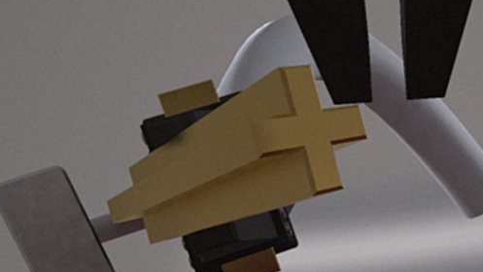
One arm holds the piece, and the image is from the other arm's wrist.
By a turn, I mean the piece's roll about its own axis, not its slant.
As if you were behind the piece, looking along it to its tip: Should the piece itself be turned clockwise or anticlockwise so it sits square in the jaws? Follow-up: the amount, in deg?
5° clockwise
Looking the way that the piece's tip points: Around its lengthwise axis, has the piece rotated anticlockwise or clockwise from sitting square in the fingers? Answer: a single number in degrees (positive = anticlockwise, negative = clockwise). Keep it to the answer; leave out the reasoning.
5
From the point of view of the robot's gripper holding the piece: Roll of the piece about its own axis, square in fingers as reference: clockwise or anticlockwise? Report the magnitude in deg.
5° anticlockwise
